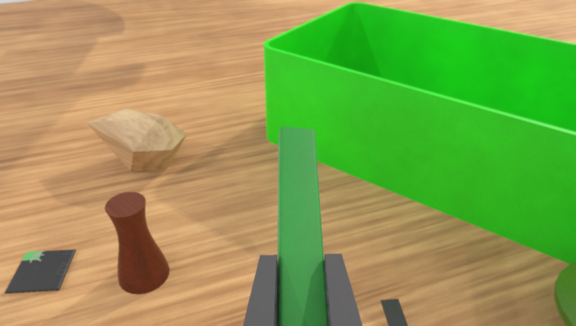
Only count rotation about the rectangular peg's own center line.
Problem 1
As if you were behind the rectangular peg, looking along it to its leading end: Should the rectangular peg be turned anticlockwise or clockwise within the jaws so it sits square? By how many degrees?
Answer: anticlockwise, 11°
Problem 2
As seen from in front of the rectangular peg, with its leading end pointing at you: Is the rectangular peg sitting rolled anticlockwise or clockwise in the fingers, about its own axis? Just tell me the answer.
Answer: anticlockwise
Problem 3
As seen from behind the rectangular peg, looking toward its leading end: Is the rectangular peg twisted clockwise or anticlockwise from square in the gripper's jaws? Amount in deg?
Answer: clockwise, 11°
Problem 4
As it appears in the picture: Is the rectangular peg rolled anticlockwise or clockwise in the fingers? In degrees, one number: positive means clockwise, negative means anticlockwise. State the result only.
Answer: 11
